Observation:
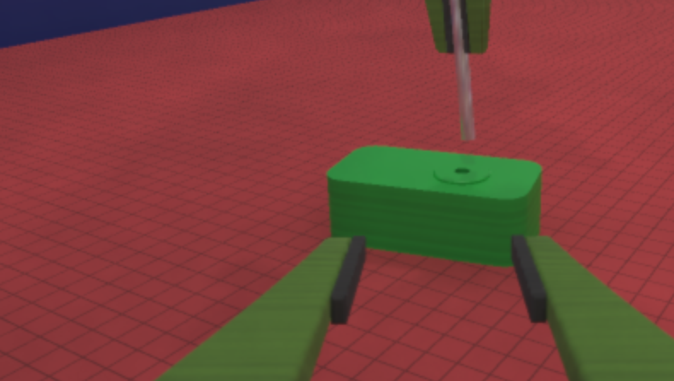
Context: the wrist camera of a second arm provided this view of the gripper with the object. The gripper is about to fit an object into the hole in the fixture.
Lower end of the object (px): (468,138)
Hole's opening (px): (462,170)
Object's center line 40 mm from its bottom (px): (458,14)
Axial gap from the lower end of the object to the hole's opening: 10 mm
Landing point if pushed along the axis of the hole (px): (468,168)
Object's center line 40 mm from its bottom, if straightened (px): (468,15)
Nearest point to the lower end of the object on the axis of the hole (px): (461,141)

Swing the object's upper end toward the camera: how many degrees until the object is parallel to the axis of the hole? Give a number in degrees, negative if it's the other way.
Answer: 3

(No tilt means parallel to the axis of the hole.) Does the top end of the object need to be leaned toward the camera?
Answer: Yes

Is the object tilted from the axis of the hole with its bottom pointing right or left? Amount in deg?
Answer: Right, 5°

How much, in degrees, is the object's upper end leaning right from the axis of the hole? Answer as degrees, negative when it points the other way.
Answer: -5

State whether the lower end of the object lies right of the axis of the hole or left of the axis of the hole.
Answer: Right

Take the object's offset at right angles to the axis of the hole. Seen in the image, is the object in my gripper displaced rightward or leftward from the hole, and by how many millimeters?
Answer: Rightward, 2 mm

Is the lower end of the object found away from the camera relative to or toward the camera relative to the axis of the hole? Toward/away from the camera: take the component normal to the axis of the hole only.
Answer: Away

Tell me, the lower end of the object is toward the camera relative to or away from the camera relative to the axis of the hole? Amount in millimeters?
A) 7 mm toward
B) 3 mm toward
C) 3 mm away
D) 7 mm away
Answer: C
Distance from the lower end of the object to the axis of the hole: 3 mm
